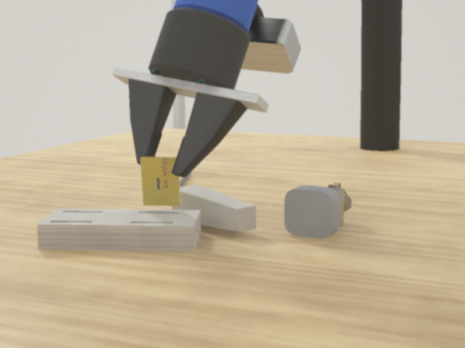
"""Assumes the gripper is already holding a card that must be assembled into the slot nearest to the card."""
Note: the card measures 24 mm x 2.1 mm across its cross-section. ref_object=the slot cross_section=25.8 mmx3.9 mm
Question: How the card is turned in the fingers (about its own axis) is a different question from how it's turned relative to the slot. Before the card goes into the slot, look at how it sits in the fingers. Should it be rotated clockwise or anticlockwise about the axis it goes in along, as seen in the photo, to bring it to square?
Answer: It should be rotated clockwise.
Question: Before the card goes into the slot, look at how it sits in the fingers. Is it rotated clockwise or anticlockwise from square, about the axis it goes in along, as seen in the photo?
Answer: It's rotated anticlockwise from square.
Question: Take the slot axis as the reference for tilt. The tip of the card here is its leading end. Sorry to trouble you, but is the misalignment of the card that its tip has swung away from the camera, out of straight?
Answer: Yes
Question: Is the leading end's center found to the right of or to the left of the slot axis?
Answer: Right
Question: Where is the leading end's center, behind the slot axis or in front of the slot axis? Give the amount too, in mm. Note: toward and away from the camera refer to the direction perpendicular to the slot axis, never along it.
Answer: Can't tell exactly from this view: probably between 1.0 mm in front and 11.0 mm behind. I'd look again from closer, or from another side.
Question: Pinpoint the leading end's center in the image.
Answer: (162, 205)
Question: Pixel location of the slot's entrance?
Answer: (158, 212)
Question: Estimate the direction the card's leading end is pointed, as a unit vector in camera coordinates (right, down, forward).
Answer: [0.05, 0.96, 0.27]
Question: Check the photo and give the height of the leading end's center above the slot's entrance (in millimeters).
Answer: 3.1 mm
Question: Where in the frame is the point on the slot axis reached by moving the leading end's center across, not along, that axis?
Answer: (158, 207)
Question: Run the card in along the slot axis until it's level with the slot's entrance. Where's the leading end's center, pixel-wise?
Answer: (162, 210)
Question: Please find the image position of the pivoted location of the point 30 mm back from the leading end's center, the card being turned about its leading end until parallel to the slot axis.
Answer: (161, 159)
